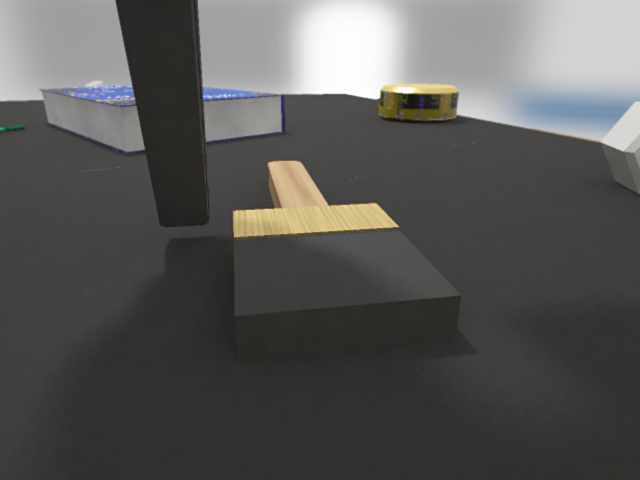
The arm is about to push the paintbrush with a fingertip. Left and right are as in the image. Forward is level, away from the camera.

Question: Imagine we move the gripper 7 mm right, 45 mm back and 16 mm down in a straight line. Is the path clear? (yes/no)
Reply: no
